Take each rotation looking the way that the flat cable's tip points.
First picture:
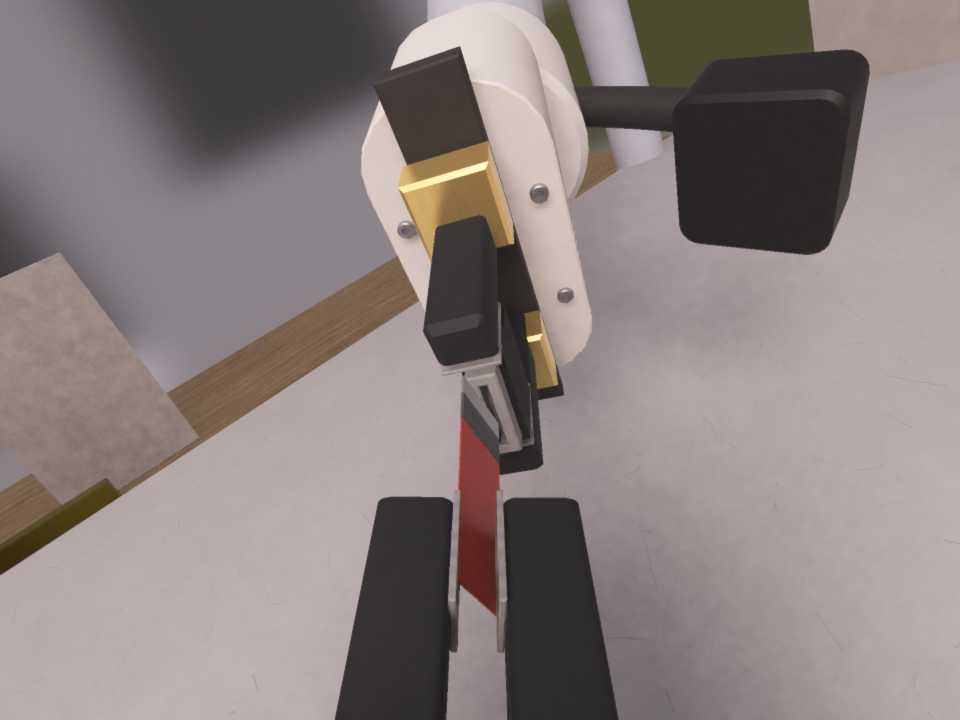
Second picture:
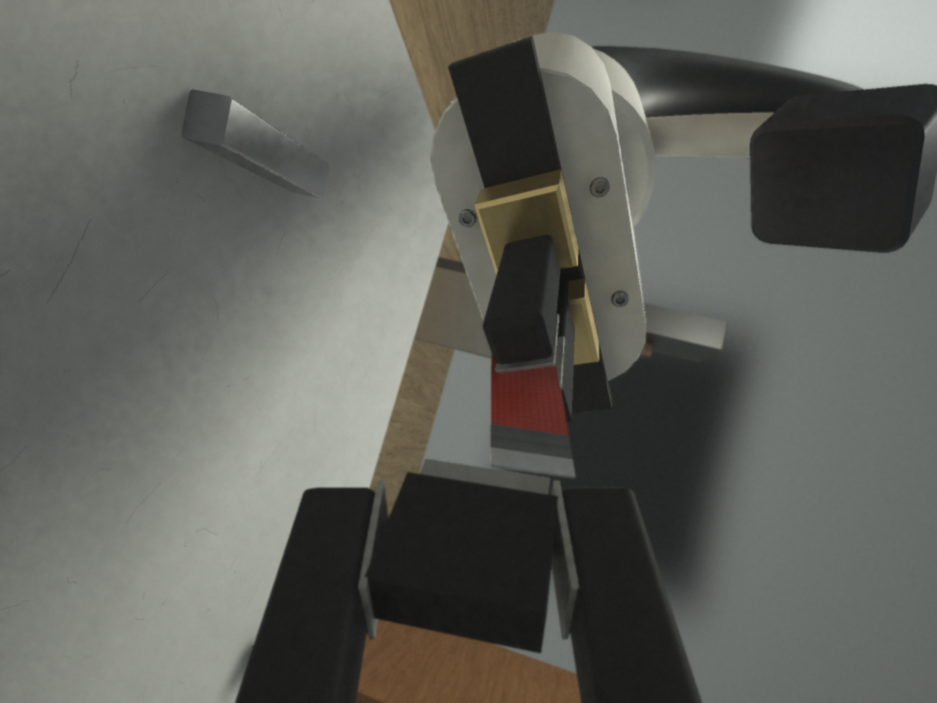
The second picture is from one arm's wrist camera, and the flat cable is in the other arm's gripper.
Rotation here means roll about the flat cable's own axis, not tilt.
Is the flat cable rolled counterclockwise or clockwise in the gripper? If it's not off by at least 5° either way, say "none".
counterclockwise
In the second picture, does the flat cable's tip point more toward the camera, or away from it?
toward
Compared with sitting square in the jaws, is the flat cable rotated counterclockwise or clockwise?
counterclockwise
